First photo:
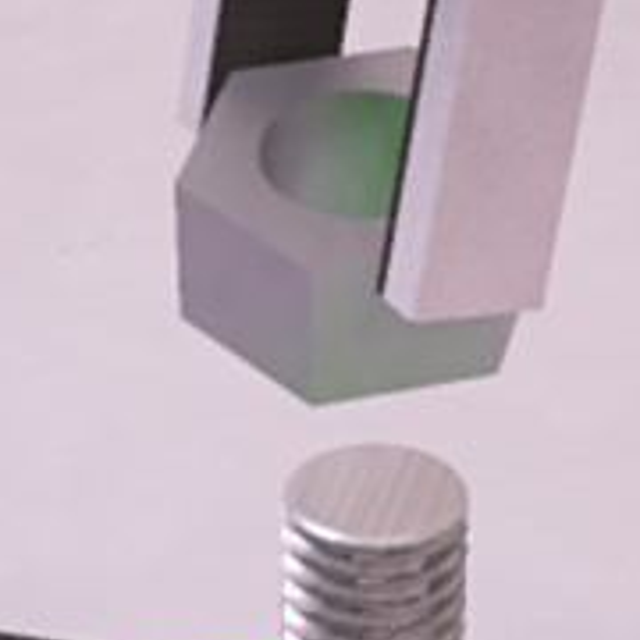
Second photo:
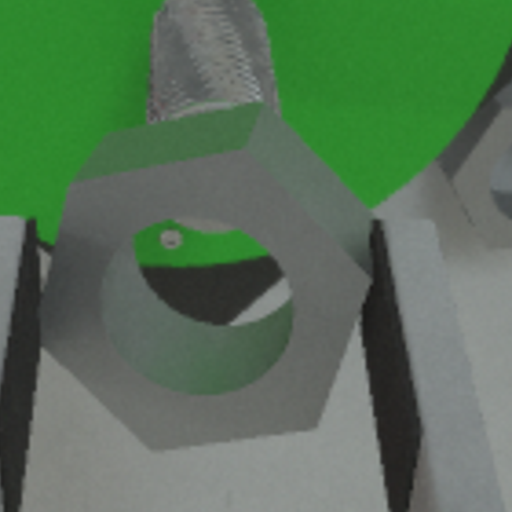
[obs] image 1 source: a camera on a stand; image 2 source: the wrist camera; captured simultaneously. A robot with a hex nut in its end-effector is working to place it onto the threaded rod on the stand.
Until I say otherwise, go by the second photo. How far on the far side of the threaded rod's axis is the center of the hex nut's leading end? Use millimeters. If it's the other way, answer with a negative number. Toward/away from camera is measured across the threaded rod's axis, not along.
-2.1
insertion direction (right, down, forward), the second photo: [0.01, -0.48, 0.88]
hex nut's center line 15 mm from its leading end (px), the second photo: [202, 291]
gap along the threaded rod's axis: 29.1 mm
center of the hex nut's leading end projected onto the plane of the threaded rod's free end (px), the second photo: [215, 158]
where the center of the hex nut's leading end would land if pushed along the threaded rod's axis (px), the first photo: [360, 493]
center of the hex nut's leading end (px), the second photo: [219, 246]
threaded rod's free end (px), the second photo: [215, 170]
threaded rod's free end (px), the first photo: [375, 489]
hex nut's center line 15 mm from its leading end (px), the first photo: [363, 189]
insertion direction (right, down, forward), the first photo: [-0.03, 0.89, 0.46]
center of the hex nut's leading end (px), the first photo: [362, 288]
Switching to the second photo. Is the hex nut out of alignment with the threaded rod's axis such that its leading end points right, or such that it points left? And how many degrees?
9.4 deg right
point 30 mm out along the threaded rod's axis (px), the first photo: [377, 277]
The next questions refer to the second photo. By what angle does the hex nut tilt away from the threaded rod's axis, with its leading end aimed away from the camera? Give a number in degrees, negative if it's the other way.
6.2
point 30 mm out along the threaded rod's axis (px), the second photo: [219, 262]
